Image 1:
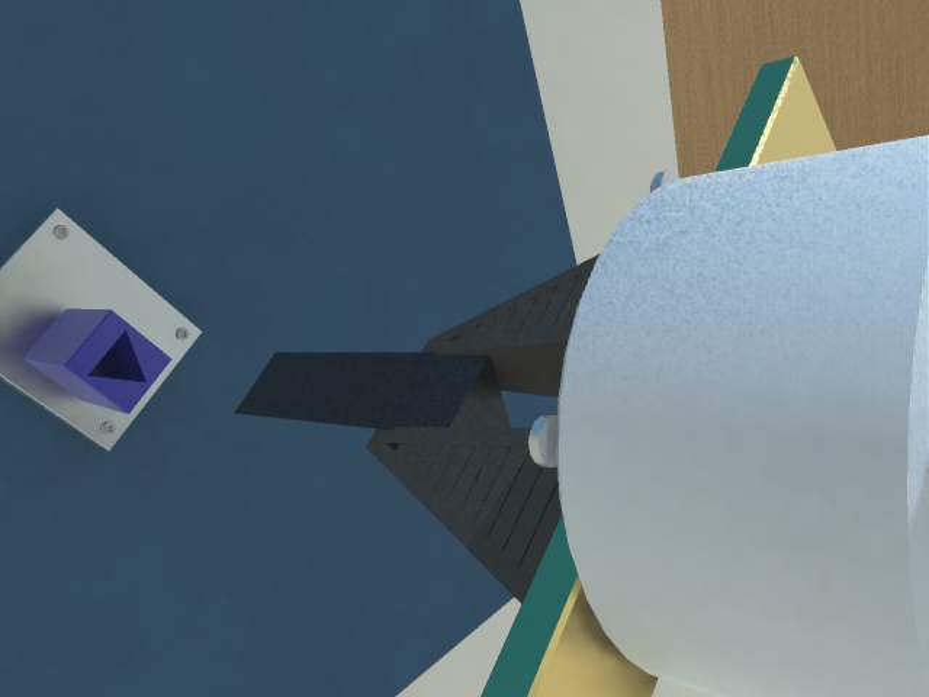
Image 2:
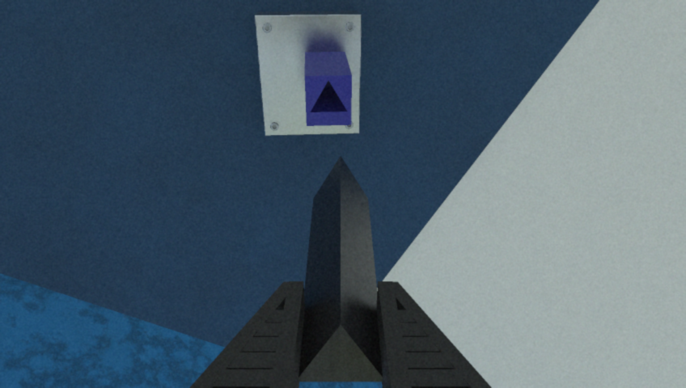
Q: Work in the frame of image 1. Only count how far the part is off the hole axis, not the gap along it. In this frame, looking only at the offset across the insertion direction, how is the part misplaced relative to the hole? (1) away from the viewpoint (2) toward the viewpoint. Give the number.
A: 1

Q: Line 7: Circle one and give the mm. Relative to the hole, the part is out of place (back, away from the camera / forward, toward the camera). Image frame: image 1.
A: Back, away from the camera, 3.0 mm

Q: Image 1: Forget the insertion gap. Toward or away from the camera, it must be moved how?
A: Toward the camera

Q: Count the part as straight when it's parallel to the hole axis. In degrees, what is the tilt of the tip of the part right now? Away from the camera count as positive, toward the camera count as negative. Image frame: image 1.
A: -2°

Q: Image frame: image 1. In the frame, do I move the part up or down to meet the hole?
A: up

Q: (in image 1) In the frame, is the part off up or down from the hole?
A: down

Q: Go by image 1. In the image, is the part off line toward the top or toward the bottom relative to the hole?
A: Toward the bottom

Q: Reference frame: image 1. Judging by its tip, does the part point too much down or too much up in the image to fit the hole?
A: down

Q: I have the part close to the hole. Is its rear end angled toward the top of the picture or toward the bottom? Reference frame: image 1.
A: Top
